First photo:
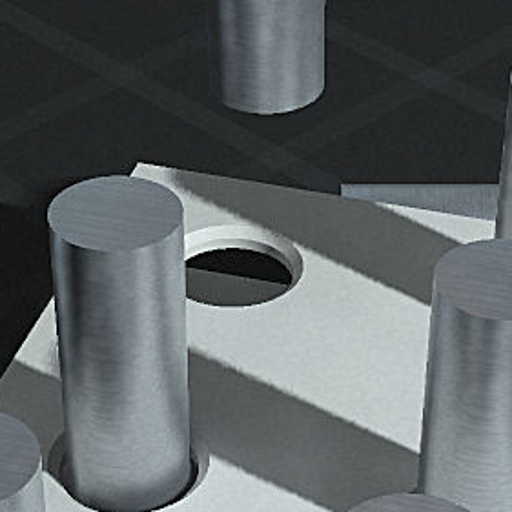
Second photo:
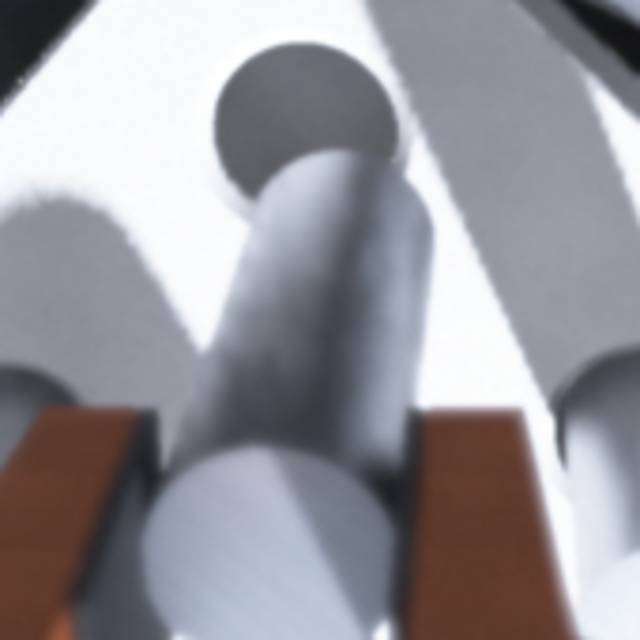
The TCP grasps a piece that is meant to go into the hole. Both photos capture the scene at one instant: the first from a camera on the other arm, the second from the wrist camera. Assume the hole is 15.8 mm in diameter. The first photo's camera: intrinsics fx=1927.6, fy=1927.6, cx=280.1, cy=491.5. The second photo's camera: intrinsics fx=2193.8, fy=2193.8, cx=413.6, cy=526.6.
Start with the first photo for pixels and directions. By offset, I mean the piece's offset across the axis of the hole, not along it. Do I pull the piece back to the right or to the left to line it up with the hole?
left
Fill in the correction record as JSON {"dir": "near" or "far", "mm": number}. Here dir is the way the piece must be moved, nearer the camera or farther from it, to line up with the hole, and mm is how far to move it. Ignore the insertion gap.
{"dir": "near", "mm": 2.1}
